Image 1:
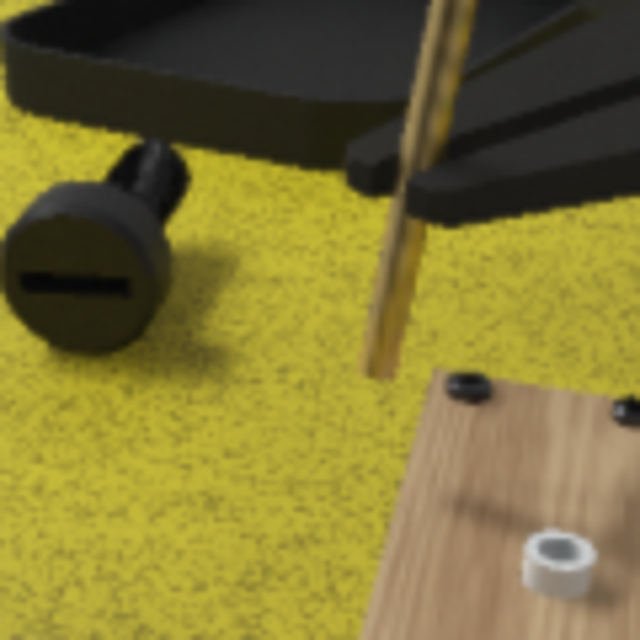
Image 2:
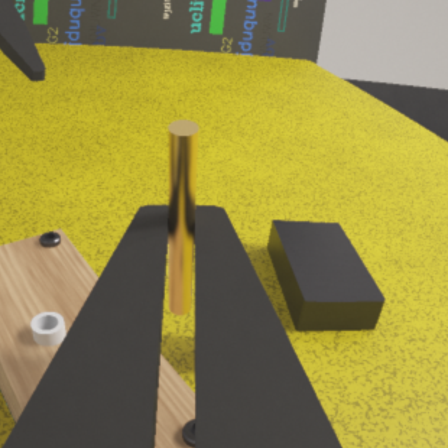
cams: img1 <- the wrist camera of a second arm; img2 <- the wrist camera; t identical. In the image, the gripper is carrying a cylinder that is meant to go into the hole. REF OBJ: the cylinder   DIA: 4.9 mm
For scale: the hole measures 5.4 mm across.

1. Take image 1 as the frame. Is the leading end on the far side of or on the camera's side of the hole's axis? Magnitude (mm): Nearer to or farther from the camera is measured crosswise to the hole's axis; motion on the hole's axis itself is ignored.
20.1 mm to the far side
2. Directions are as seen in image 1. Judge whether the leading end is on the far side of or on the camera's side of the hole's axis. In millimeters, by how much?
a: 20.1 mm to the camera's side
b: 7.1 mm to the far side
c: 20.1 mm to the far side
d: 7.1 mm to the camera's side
c
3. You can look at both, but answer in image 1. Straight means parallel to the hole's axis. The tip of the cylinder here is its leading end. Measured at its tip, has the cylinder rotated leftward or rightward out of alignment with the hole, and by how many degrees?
Leftward, 5°
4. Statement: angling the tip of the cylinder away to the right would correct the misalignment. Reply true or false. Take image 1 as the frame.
true
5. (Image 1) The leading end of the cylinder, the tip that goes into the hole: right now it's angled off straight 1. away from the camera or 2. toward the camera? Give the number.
2
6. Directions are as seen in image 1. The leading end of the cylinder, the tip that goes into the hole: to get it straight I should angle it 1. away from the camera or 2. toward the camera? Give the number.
1
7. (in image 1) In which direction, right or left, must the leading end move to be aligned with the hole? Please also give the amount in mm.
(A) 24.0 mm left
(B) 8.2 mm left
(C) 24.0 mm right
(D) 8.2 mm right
C
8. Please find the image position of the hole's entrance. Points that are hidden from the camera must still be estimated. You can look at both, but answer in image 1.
x=560, y=550
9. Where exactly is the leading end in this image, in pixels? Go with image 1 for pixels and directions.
x=376, y=373
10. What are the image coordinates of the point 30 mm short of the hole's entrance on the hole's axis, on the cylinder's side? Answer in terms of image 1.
x=602, y=309
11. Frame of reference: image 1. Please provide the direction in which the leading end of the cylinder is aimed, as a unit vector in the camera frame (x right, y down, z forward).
[-0.23, 0.88, 0.41]
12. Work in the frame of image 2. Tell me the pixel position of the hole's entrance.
x=47, y=322
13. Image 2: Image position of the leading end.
x=180, y=306
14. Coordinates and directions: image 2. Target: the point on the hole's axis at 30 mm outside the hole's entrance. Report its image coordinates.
x=28, y=213
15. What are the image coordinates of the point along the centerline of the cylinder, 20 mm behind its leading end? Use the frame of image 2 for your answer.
x=181, y=241
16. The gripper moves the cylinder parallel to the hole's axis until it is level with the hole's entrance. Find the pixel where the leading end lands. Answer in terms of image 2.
x=179, y=335
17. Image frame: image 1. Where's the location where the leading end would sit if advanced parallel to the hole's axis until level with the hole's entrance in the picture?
x=369, y=437
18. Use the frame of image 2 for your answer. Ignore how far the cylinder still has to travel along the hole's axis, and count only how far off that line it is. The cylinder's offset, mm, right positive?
30.2 mm
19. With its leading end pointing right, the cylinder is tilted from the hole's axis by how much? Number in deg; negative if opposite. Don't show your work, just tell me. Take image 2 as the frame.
1
